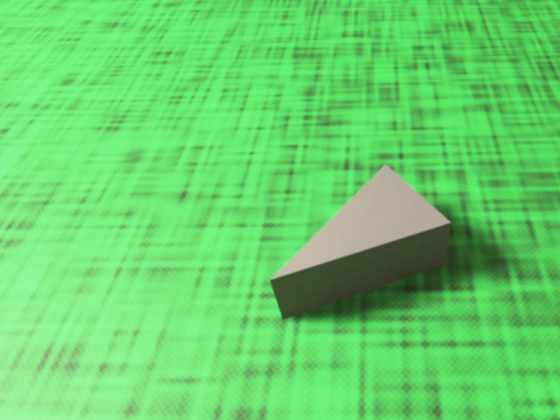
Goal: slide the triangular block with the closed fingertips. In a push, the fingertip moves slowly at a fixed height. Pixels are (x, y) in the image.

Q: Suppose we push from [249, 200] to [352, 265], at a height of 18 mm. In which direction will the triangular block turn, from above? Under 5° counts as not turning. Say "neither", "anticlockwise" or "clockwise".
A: anticlockwise

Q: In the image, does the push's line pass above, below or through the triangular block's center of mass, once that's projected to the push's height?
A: Below it

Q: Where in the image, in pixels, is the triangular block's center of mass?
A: [373, 240]

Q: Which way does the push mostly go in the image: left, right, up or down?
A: right
